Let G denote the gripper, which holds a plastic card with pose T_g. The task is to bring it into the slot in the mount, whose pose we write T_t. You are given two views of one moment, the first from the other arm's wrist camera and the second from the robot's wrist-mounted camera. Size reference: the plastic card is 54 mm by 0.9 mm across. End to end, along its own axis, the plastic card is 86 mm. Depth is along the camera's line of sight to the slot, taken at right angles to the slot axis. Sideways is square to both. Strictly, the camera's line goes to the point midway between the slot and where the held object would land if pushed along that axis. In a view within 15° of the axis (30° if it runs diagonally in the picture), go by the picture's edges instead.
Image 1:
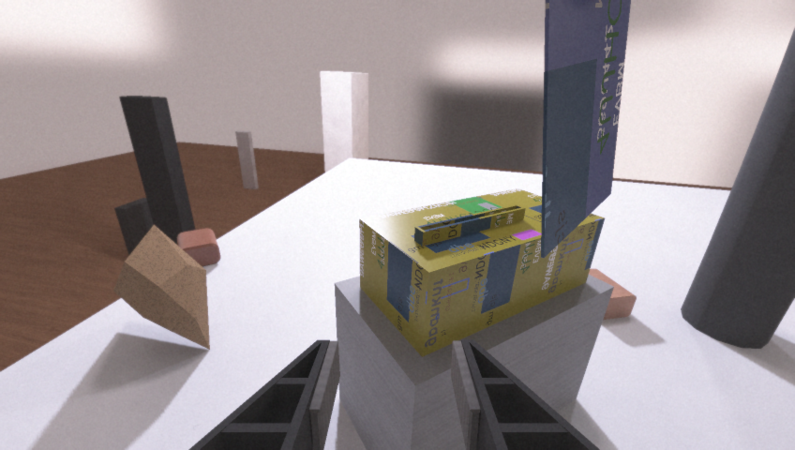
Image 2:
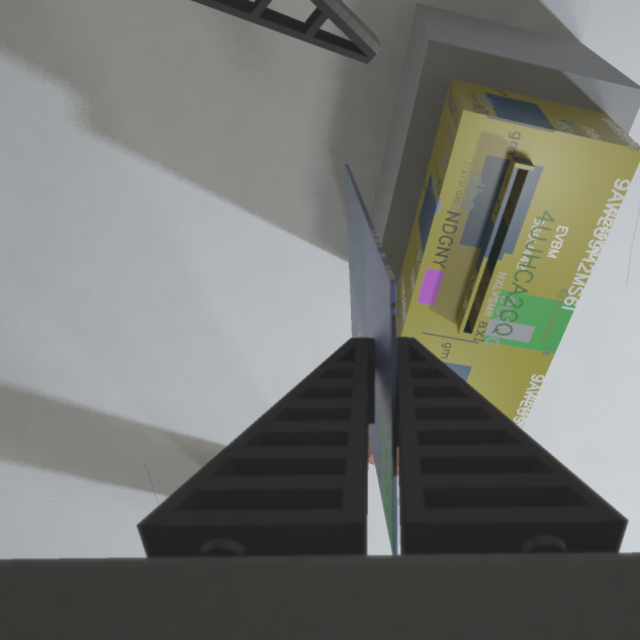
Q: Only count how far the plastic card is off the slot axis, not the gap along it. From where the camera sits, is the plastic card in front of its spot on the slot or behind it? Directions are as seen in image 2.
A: in front

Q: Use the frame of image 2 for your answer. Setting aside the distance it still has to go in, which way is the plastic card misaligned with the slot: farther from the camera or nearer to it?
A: Nearer

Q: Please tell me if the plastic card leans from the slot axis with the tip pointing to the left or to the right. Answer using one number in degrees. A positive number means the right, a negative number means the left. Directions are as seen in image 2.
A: -8.2

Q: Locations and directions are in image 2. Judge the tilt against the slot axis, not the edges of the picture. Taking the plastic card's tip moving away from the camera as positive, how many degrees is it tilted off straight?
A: 6.9°

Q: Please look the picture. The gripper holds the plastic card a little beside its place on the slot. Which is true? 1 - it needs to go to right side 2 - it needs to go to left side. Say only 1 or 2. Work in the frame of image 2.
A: 1

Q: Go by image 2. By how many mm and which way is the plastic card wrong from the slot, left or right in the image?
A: 41 mm left

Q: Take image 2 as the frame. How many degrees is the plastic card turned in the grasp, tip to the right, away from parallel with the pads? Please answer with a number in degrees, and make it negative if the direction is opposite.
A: -7.2

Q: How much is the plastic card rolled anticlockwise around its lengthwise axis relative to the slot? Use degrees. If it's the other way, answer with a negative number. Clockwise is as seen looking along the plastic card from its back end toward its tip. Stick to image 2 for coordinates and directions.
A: 12.3

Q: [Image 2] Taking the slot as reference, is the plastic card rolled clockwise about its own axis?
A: no
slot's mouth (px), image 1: [475, 216]
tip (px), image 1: [580, 221]
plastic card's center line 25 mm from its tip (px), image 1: [586, 144]
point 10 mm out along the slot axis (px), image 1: [478, 194]
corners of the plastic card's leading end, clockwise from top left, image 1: [543, 255], [607, 195], [609, 195], [546, 256]
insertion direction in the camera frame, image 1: [-0.03, 0.92, 0.40]
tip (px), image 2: [350, 261]
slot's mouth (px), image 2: [493, 257]
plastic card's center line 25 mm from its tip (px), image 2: [358, 295]
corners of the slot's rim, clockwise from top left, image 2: [518, 168], [528, 170], [471, 333], [462, 332]
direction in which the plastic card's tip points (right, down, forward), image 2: [-0.14, -0.44, 0.89]
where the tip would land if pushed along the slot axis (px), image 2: [351, 241]
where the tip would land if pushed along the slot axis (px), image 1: [571, 257]

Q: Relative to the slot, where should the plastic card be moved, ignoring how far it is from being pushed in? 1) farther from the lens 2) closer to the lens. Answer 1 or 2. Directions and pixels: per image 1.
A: 1

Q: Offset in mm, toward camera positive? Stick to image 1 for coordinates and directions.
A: 23 mm
